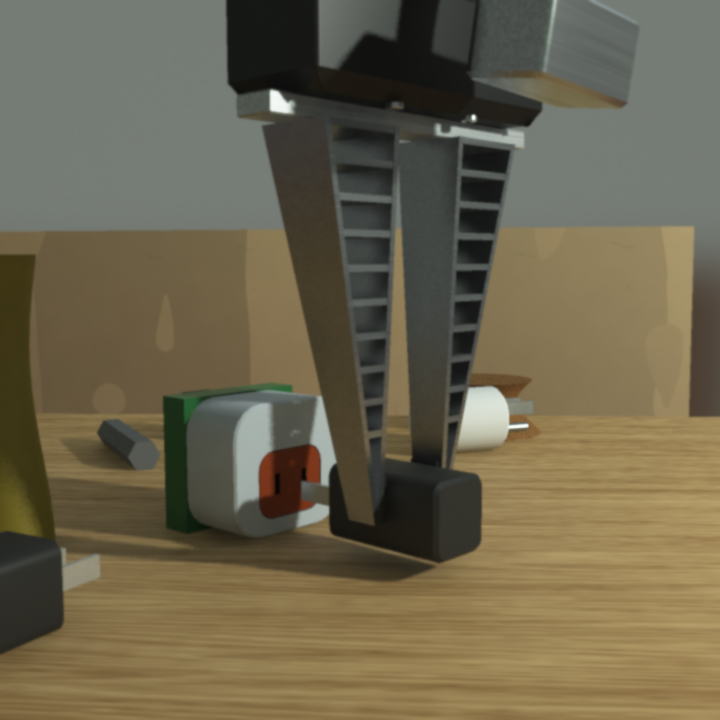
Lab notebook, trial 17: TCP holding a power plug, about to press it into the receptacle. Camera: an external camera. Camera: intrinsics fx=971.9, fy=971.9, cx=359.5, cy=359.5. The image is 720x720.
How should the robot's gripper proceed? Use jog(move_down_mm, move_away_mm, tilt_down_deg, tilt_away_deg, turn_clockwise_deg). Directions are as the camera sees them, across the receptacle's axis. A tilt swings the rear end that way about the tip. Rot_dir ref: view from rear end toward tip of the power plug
jog(-0.1, 0.3, 0, 0, 0)

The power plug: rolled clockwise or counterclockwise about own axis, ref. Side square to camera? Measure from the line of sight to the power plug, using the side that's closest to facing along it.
Counterclockwise
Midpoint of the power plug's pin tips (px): [315, 486]
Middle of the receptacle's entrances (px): [290, 480]
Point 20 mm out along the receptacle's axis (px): [331, 489]
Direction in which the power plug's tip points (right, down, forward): [-0.73, -0.06, 0.68]
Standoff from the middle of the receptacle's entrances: 12.7 mm
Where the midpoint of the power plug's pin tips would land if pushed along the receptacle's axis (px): [290, 481]
